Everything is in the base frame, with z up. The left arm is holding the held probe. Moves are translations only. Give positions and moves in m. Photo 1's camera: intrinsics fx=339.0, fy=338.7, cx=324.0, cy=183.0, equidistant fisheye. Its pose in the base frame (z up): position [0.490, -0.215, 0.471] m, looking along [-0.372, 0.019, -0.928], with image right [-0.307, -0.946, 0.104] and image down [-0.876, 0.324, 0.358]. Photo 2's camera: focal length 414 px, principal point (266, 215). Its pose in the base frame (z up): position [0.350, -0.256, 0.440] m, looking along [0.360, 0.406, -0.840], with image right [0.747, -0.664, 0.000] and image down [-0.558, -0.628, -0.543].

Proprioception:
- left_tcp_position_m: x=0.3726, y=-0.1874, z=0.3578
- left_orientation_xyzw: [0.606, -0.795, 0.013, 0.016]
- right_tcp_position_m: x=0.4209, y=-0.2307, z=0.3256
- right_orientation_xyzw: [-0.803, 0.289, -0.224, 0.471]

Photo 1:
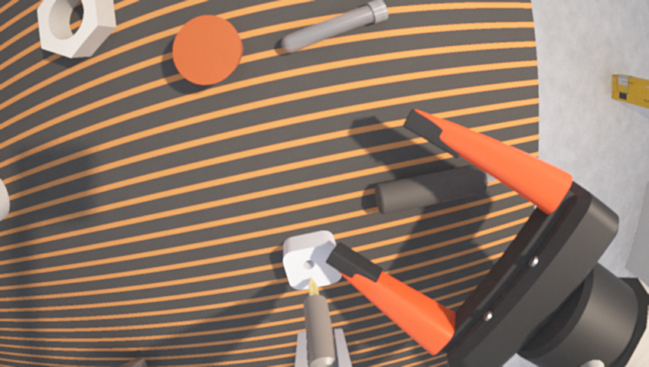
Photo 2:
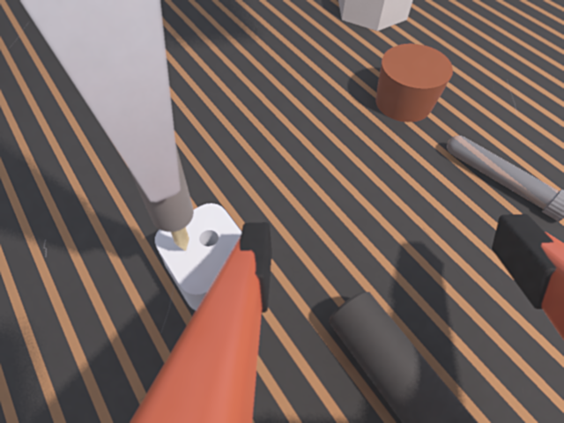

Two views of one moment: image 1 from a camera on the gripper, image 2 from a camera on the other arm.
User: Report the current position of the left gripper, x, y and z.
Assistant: x=0.3726, y=-0.1874, z=0.3578
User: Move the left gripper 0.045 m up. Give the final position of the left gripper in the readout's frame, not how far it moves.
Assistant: x=0.3726, y=-0.1874, z=0.4028
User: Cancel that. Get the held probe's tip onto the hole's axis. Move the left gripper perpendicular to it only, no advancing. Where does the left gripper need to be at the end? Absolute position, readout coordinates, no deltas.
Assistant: x=0.3816, y=-0.1889, z=0.3578
